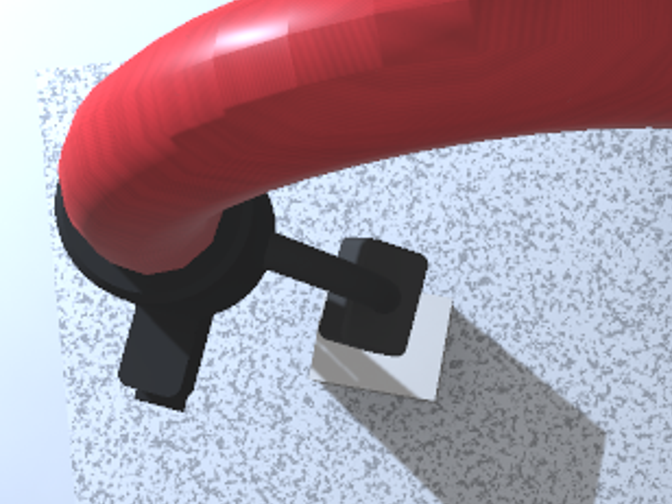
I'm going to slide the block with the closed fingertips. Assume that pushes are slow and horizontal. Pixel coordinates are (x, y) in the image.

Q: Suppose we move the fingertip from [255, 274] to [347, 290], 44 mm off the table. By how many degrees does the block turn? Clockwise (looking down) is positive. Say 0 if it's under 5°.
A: 11
